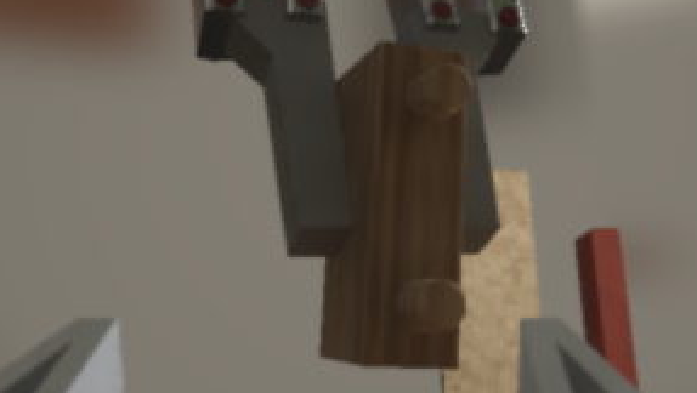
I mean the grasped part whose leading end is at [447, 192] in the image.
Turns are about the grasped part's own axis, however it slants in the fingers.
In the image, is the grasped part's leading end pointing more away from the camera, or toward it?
toward
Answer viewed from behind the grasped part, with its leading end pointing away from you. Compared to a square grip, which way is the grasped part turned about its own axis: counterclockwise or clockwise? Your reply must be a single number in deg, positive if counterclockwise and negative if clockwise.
4
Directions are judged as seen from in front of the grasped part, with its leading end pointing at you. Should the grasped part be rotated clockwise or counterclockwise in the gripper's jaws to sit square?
counterclockwise
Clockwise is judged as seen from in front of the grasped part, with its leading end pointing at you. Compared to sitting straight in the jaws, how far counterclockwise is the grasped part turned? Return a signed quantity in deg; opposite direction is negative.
-4
